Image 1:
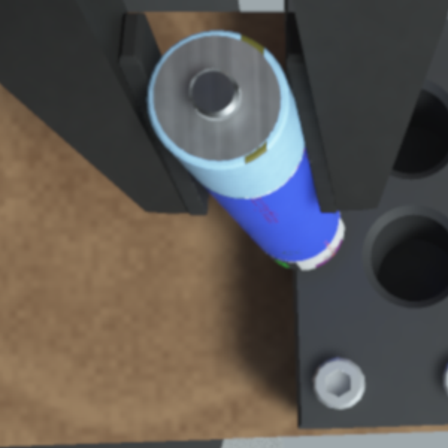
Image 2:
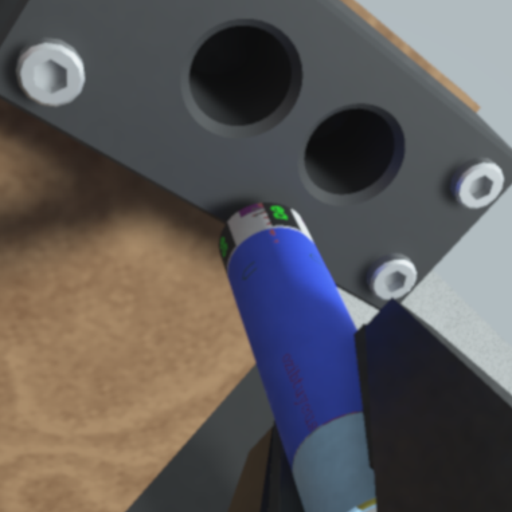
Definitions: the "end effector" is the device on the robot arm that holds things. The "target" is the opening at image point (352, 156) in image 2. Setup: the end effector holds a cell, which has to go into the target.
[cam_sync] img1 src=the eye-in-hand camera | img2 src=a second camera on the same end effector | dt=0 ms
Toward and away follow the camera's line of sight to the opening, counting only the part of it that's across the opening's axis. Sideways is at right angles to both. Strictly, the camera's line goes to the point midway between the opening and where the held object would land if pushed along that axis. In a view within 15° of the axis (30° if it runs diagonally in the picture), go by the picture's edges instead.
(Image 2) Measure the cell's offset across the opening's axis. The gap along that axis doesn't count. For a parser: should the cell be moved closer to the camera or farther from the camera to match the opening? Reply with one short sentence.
It should be moved closer to the camera.
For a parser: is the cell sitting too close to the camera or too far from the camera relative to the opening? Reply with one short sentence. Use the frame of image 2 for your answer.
It is too far from the camera.
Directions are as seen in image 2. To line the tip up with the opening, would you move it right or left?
right
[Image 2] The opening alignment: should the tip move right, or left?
right
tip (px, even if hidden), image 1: [301, 227]
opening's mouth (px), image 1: [414, 256]
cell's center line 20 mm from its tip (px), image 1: [273, 184]
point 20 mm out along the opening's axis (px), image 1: [410, 220]
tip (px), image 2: [262, 239]
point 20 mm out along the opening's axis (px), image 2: [414, 248]
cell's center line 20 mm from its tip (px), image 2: [306, 346]
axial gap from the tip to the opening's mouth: 2.1 mm
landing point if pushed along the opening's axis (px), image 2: [258, 230]
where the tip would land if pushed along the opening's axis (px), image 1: [303, 231]
